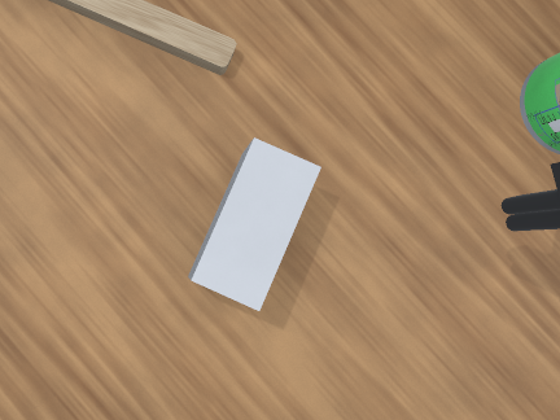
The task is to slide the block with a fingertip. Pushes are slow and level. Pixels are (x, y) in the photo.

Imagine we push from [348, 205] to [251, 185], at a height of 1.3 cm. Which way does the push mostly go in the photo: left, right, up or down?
left

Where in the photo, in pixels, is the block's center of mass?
[250, 225]

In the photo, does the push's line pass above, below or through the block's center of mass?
Above it

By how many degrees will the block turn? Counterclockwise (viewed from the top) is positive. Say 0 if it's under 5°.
41
